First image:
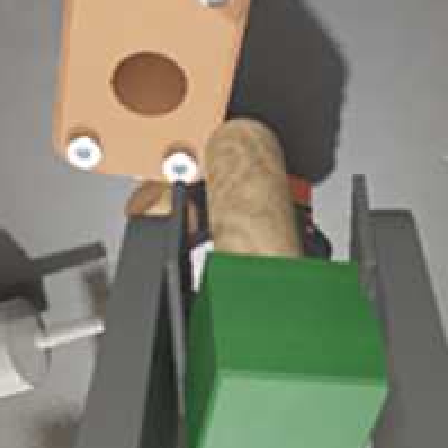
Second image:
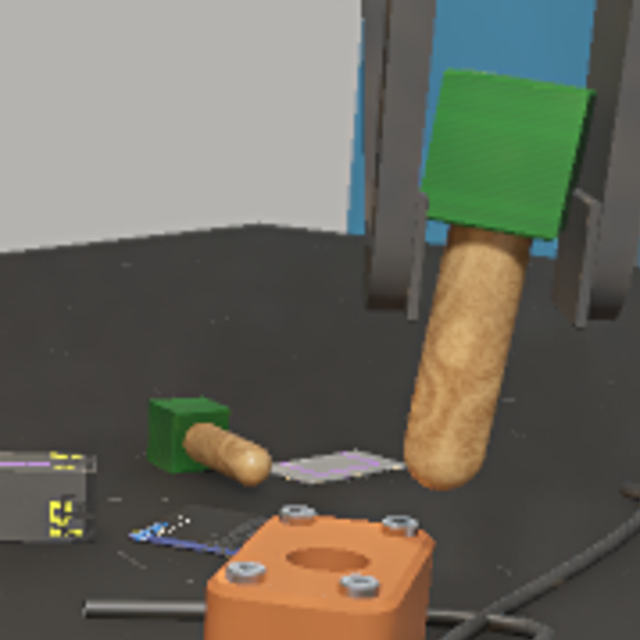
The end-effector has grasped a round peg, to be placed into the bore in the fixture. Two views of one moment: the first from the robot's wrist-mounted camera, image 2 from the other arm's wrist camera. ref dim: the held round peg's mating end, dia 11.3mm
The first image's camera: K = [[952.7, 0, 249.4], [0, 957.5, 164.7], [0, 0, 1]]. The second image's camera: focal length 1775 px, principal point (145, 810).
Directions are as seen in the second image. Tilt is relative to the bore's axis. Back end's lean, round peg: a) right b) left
a
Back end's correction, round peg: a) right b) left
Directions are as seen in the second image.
b
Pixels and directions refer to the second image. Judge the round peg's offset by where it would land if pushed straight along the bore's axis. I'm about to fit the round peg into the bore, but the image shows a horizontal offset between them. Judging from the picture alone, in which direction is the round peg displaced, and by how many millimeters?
Right, 14 mm.
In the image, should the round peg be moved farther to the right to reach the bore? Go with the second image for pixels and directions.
No
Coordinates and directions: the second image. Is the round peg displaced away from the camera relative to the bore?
No
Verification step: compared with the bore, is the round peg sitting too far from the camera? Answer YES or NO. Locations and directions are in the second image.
NO
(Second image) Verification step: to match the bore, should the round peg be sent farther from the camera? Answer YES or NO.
YES
